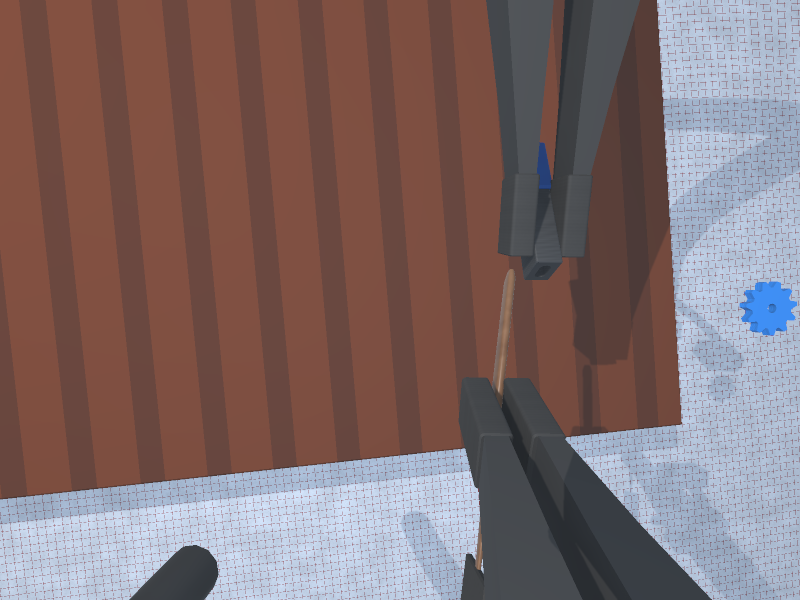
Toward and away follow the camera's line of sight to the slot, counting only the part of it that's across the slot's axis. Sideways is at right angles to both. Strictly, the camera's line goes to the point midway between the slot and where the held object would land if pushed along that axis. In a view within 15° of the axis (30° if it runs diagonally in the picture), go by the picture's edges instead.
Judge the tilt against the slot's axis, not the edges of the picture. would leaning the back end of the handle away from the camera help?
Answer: no
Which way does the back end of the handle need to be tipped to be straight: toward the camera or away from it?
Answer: The back end needs to be tipped toward the camera.
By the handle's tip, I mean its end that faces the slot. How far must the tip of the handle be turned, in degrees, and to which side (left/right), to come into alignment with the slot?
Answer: 12 degrees, left
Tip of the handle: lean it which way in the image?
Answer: Left
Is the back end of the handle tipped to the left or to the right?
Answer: left
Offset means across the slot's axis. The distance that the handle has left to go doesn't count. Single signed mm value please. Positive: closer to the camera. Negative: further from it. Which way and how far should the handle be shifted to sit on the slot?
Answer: -6.2
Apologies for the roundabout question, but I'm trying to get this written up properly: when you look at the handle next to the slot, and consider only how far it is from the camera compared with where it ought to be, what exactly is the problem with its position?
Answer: It's too close to the camera
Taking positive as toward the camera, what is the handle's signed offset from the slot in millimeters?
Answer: +6.2 mm
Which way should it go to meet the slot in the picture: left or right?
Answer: Right
